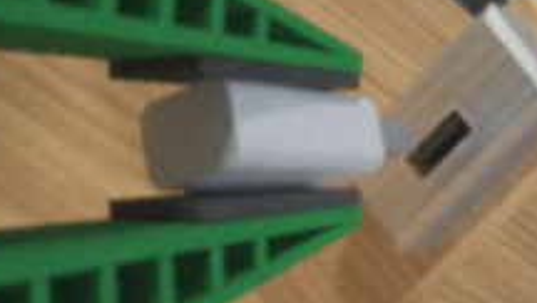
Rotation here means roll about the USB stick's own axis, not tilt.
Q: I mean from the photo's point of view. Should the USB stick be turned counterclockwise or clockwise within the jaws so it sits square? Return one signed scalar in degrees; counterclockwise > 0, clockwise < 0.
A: -15.1

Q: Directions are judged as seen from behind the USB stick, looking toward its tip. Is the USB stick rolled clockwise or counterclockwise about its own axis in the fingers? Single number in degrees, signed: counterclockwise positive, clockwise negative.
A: 15.1
